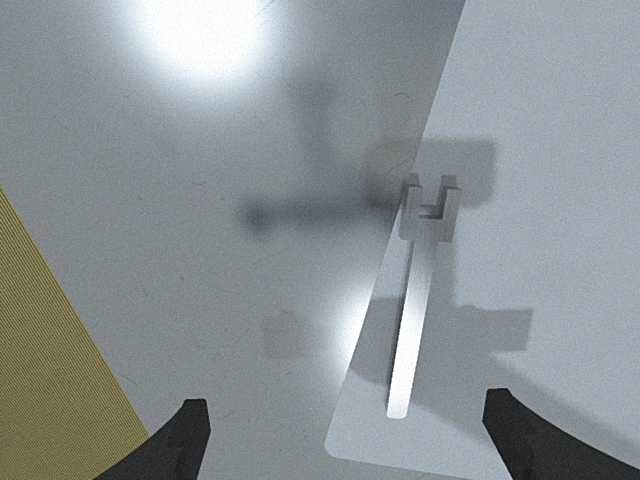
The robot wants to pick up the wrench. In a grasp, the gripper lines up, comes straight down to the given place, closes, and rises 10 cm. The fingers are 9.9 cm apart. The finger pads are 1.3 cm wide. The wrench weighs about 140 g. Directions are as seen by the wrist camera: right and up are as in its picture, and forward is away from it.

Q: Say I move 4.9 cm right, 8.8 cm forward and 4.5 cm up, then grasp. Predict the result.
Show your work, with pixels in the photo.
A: Open fingertips: (336, 271) and (505, 265)
Their height above the table: 0.5 cm
Way in: clear.
The fingers overlap it by 0.3 cm from their tips.
Width at the pads: 1.3 cm
Once gripped, the pads press on it head-on.
Weight: about 140 g
Center of mass: (413, 302), 2.3 cm horizontally from the middle of where it's gripped
The pads can hold that.
Answer: It's held firmly, and lifts cleanly.

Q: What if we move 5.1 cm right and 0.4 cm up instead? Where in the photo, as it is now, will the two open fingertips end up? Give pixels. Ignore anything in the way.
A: (351, 404) and (624, 395)

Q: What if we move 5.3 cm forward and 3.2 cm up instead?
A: (239, 302) and (439, 296)

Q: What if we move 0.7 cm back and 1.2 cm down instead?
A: (203, 459) and (492, 449)

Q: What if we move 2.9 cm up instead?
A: (209, 334) and (483, 325)

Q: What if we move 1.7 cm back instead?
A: (193, 439) and (506, 428)

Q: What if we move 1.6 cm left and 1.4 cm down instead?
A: (164, 454) and (439, 444)

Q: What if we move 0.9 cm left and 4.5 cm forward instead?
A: (216, 372) and (425, 365)

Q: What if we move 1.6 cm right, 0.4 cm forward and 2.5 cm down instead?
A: (256, 479) and (523, 469)
